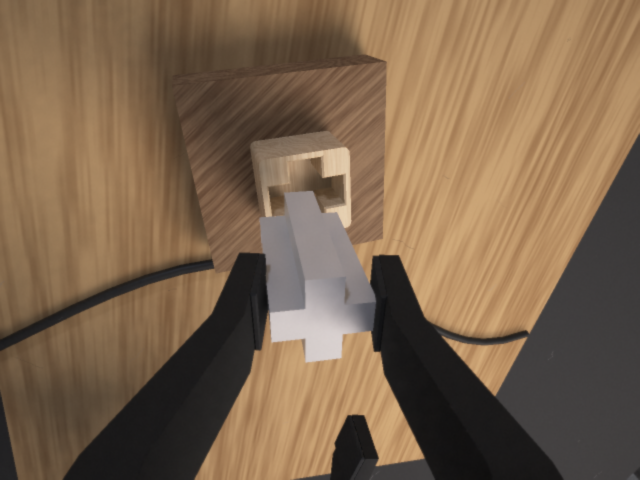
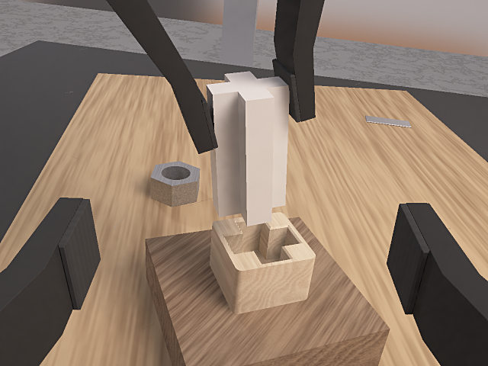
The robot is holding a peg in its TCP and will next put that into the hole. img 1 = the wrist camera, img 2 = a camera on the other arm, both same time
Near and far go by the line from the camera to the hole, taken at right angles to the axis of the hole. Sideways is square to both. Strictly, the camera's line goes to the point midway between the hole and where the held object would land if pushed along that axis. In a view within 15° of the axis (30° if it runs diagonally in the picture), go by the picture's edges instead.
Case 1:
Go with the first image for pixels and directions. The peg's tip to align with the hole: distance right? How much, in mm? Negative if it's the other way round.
9.3
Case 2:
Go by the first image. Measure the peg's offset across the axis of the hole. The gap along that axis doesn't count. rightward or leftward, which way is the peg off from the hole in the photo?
leftward
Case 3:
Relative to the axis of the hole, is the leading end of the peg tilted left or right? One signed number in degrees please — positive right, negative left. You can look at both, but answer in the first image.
6
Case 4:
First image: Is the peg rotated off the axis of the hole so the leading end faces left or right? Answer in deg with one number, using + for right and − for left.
6
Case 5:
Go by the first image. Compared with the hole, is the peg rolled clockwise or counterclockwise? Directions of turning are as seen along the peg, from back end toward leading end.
Clockwise
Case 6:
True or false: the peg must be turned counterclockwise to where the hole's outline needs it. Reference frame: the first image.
True
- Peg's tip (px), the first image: (299, 227)
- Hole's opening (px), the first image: (308, 196)
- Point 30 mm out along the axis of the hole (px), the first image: (329, 229)
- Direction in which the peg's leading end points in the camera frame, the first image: [-0.17, -0.51, 0.84]
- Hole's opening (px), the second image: (262, 238)
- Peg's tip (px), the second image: (249, 204)
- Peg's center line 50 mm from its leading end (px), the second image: (247, 94)
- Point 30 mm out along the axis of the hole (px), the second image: (269, 182)
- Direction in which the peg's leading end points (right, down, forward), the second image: [0.01, 0.85, 0.53]
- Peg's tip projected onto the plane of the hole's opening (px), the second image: (244, 244)
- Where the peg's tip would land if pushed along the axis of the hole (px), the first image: (287, 203)
